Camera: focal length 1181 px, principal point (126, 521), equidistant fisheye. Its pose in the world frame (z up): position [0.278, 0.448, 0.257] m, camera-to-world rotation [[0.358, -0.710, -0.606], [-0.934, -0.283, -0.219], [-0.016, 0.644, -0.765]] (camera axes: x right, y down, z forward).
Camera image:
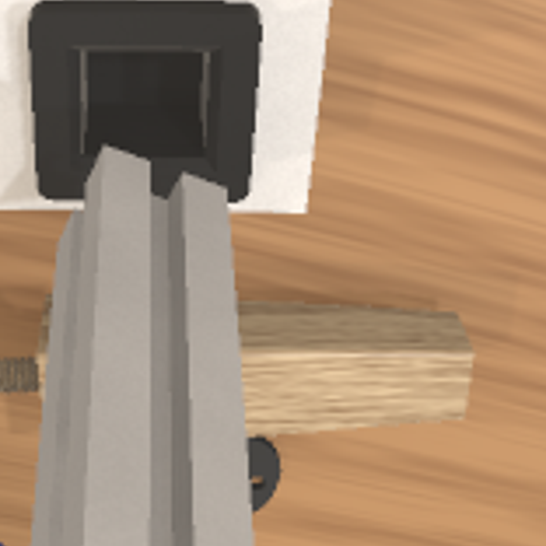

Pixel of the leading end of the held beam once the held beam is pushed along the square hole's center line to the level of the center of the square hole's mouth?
(141, 139)
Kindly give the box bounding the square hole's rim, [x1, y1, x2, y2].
[79, 56, 210, 163]
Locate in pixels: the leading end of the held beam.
(140, 215)
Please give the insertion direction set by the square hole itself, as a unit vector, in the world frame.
[0.18, 0.07, -0.98]
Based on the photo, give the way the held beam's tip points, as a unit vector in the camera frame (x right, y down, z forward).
[0.02, -0.78, 0.63]
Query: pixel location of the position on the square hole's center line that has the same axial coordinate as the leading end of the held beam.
(143, 186)
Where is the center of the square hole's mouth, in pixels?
(144, 111)
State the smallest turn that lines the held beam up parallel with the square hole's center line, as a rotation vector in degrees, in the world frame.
[0, 0, 0]
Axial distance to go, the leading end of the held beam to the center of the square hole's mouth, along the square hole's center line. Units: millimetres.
22.3 mm
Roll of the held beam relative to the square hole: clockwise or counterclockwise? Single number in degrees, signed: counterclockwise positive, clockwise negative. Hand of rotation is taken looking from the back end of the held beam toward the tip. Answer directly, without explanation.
-22
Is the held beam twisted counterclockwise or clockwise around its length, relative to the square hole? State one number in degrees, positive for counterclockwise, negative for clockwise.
-22
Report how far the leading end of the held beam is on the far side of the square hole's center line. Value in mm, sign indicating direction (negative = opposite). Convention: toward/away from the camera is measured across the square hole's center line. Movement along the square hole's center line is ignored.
+5.6
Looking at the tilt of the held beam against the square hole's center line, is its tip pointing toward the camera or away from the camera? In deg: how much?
0 degrees
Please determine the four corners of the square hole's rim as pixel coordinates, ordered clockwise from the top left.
(79, 56), (210, 57), (204, 163), (82, 162)
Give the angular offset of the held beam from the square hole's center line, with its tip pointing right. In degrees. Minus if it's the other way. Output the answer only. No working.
0
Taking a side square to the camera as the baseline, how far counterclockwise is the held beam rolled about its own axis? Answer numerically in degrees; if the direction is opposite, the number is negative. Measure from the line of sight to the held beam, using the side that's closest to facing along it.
-22
